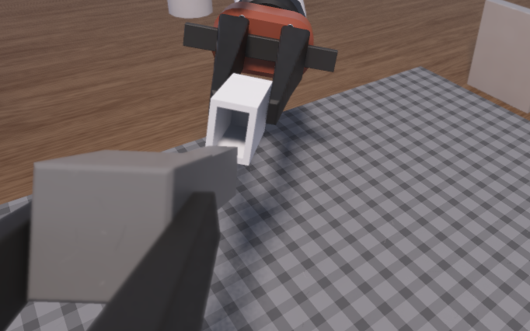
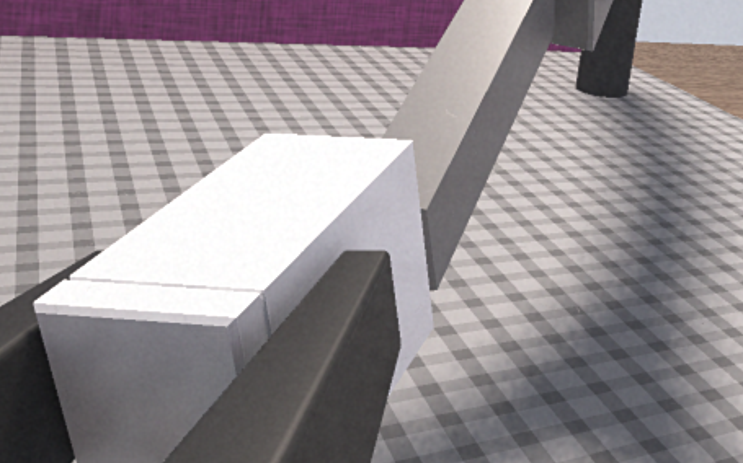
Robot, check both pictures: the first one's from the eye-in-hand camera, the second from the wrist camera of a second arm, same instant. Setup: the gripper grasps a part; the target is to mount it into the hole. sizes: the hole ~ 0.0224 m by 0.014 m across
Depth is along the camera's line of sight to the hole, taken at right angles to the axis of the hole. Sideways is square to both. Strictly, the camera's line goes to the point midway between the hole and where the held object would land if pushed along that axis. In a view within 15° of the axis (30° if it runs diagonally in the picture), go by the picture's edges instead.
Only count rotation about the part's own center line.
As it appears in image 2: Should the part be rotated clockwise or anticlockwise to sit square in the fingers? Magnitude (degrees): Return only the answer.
Clockwise, 3°
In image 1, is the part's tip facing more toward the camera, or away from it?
Away
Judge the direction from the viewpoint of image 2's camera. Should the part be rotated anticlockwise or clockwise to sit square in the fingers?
Clockwise
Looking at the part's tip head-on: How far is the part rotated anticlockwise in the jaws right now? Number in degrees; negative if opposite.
3
